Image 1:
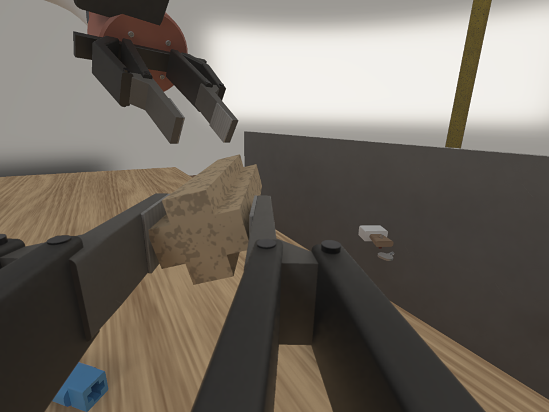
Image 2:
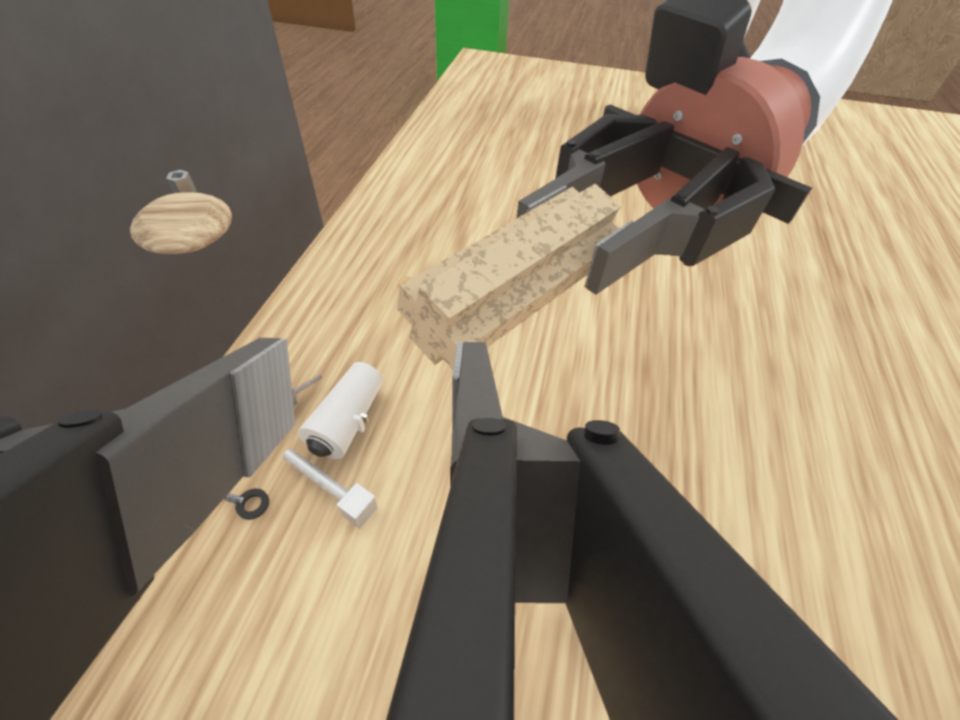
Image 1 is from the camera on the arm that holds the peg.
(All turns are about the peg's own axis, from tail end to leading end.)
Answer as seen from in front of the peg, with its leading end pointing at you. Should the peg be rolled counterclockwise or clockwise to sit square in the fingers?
counterclockwise
